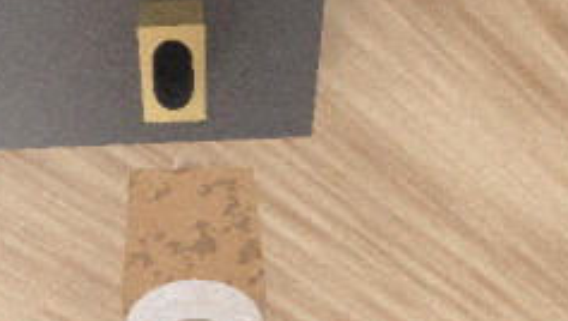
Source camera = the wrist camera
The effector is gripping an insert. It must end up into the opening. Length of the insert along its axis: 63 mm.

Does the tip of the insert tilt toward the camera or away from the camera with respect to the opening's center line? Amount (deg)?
8 deg toward
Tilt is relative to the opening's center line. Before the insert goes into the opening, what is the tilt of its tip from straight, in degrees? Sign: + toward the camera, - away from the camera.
+8°
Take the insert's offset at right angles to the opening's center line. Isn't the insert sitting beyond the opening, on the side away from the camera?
Yes
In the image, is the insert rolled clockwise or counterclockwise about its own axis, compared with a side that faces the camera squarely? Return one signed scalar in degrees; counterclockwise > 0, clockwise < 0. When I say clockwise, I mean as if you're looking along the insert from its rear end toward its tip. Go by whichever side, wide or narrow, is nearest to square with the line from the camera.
0
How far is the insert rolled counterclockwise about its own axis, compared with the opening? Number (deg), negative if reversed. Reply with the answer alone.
-1
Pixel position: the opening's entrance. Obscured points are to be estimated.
(173, 75)
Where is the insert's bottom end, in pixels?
(191, 173)
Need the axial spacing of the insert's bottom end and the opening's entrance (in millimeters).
13.6
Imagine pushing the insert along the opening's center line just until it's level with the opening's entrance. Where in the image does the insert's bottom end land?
(190, 131)
